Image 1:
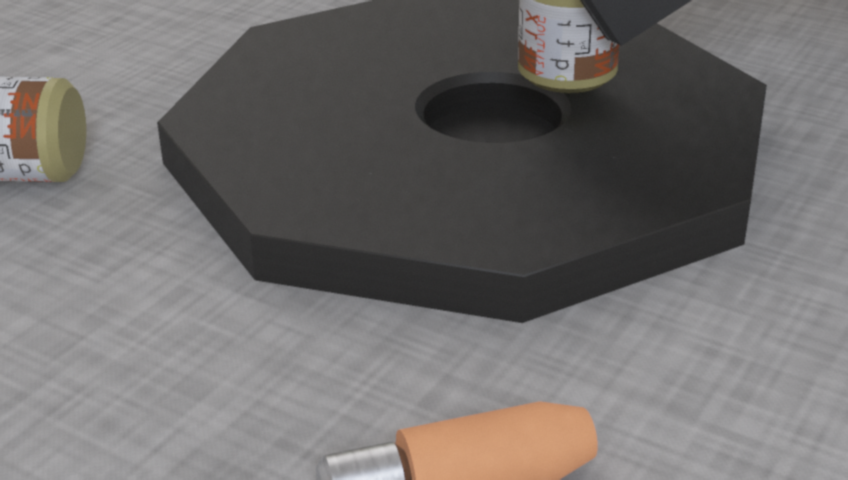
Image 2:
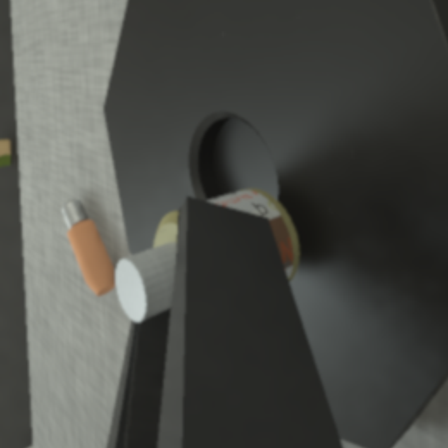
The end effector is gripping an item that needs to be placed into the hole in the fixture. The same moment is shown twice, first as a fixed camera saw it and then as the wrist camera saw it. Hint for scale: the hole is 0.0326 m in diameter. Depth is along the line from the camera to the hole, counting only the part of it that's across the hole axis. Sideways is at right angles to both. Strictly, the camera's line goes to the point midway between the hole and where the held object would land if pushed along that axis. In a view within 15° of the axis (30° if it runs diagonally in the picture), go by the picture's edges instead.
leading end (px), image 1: [567, 74]
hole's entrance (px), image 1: [492, 105]
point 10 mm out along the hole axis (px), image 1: [493, 66]
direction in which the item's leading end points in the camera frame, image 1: [0.02, 0.84, 0.55]
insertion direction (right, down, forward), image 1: [0.01, 0.84, 0.54]
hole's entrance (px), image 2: [228, 176]
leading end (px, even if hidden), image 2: [266, 234]
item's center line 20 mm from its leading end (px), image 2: [205, 259]
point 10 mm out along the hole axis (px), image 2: [201, 183]
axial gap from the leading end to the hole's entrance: 4 mm
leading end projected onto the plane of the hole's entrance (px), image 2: [276, 230]
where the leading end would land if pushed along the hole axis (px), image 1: [566, 88]
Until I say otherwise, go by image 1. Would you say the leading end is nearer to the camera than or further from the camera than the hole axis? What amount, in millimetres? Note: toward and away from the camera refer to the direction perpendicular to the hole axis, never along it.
10 mm further
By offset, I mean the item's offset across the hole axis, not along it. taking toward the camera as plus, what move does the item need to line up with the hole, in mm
+10 mm
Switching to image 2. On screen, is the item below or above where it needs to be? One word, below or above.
below
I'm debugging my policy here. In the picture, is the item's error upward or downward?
Downward
